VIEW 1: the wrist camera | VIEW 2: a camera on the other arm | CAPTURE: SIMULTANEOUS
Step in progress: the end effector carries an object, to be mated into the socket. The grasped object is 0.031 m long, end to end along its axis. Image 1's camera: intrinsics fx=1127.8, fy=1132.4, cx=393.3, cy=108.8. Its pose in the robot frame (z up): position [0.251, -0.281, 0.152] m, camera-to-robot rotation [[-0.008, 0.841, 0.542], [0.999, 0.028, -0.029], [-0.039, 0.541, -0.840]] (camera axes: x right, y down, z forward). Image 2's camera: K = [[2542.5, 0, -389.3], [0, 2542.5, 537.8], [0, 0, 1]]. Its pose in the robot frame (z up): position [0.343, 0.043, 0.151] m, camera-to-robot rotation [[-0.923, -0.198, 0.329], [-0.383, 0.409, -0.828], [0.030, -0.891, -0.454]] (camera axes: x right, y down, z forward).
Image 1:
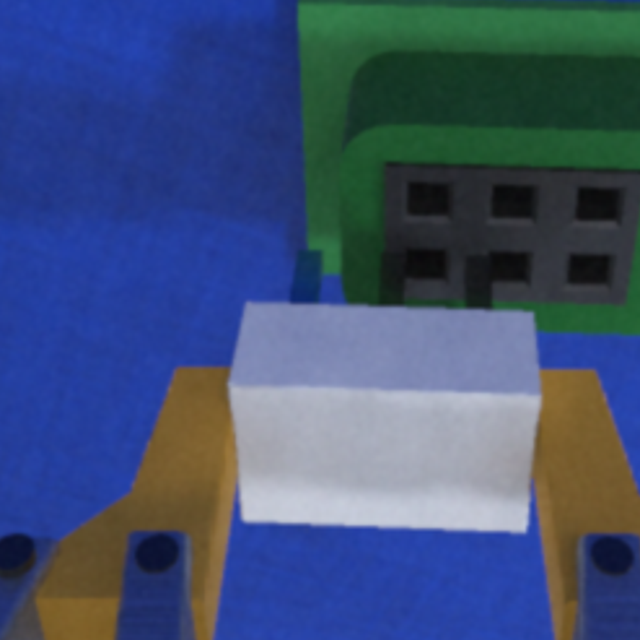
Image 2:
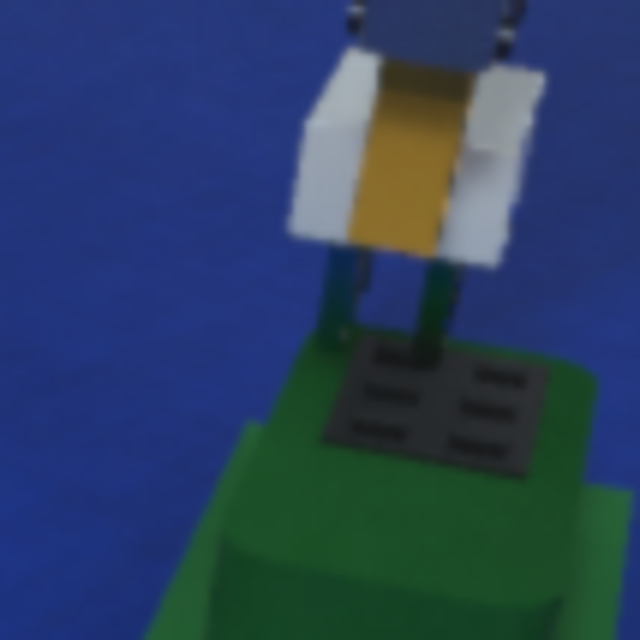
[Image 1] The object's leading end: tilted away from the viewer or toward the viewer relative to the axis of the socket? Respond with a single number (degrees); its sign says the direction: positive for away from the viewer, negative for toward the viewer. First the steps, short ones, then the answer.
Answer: If it were straight, the object would be seen about 42° from end-on
It's seen about 42° from end-on
Its back end leans 42 - 42 = 0°
Final answer: 0
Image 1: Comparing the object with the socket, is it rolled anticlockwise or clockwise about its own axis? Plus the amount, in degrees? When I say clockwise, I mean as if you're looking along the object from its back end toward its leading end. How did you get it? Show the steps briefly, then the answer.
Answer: Across its leading end, its midline runs from (299, 290) to (487, 296)
Matched to the socket, that would run from (299, 290) to (487, 296)
So it's rolled about 0°
Final answer: 0 degrees
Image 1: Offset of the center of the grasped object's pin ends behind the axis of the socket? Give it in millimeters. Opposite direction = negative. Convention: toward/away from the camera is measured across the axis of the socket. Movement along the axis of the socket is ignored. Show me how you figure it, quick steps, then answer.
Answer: Image 1: leading end at (393, 293), socket at (509, 238)
Image 2: leading end at (388, 323), socket at (439, 399)
Let g be the gap along the axis, d the offset away from image 1's camera, and s the offset to the right in image 1
s ≈ -16.9 mm
In image 1 it looks 6.9 mm out along the axis: 0.63 g + 0.77 d + 0.06 s = 6.9
In image 2 it looks 8.8 mm out along the axis: 0.93 g - 0.38 s = 8.8
Solving: g = 2.6 mm, d = 8.2 mm
Final answer: 8.2
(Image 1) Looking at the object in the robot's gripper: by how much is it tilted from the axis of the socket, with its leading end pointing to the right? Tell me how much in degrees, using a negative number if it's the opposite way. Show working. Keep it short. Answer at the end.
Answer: Leading end at (393, 293)
30 mm back along its center line: (384, 457)
If it were straight, that would be at (384, 457)
The difference has a component of 0.0 px to the right
At about 8.01 px/mm, that's 0.0 / 8.01 = 0.0 mm
Its back end leans asin(0.0 / 30) = 0° that way
Final answer: 0
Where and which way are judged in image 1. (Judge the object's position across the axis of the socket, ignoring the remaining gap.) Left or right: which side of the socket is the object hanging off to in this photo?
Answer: left
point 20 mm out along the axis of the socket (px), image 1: (516, 337)
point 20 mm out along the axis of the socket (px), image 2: (468, 249)
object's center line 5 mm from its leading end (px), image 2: (394, 287)
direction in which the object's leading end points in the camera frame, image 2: [-0.03, 0.89, 0.45]
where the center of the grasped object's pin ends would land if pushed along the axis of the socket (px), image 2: (385, 341)
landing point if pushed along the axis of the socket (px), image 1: (394, 281)
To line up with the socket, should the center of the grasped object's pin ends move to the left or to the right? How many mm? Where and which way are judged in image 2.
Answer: 8.0 mm right
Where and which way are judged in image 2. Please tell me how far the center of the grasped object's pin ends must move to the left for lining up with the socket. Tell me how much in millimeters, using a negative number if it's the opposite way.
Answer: -8.0
